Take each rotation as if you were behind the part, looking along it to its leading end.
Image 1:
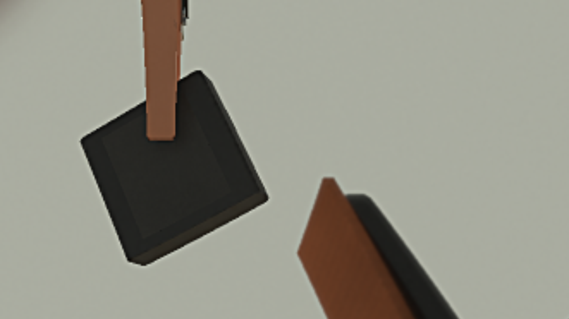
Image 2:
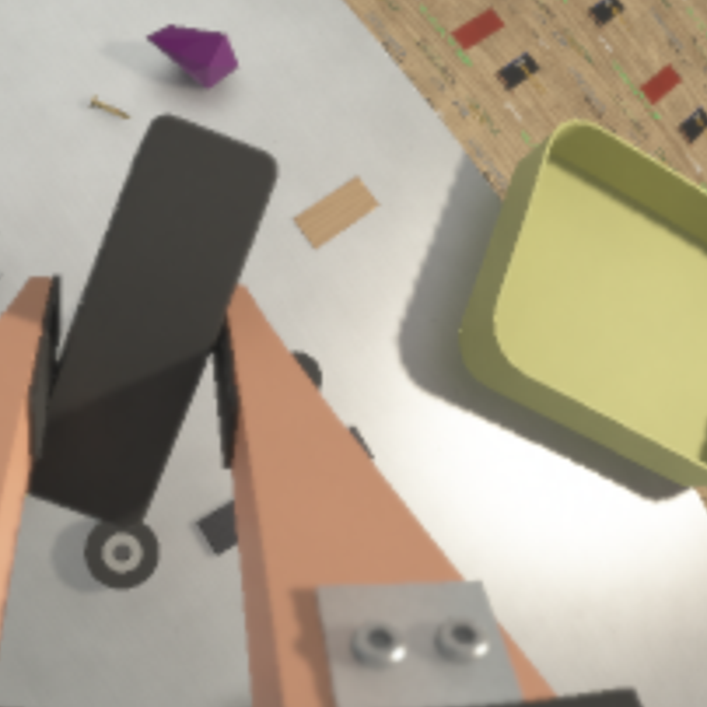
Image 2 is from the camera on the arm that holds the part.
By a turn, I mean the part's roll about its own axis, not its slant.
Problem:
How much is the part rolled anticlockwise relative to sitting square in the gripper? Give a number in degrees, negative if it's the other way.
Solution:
-19

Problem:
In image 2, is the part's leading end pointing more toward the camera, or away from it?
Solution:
Away
